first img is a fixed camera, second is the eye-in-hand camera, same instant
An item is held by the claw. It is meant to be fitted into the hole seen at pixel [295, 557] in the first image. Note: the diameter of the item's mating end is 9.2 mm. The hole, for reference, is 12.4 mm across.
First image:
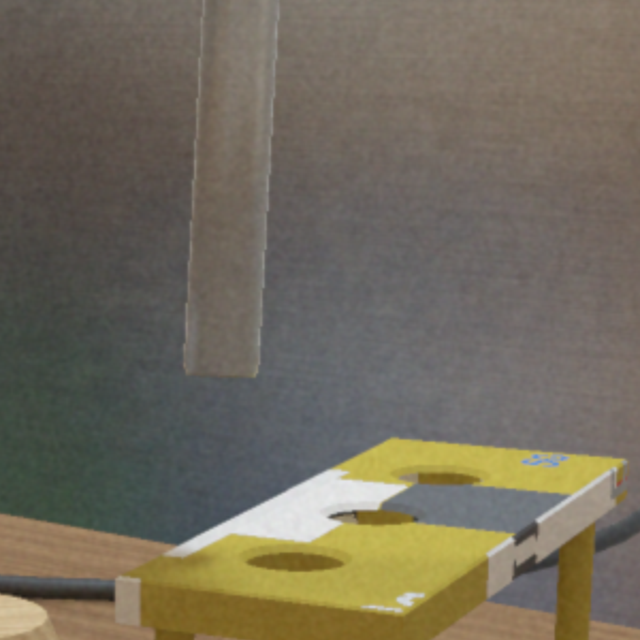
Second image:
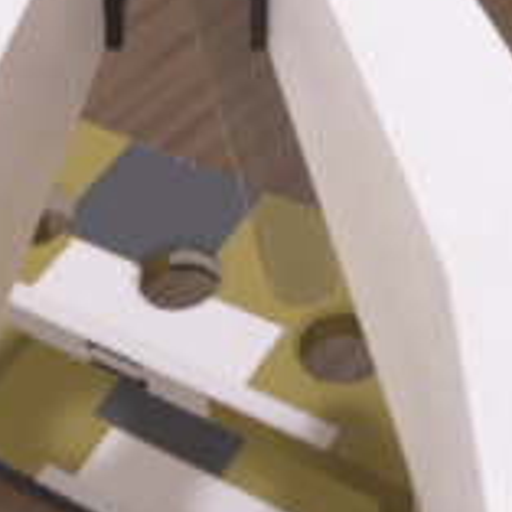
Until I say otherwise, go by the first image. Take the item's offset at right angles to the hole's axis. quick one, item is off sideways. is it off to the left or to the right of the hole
to the left
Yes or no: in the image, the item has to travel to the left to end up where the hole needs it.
No
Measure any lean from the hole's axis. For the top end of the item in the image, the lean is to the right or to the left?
right
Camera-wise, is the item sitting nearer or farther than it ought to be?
farther
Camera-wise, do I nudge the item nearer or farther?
nearer
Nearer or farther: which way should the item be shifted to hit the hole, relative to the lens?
Nearer
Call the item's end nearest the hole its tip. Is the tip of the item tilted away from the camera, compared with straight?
No
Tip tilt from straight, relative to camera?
8° toward the camera.
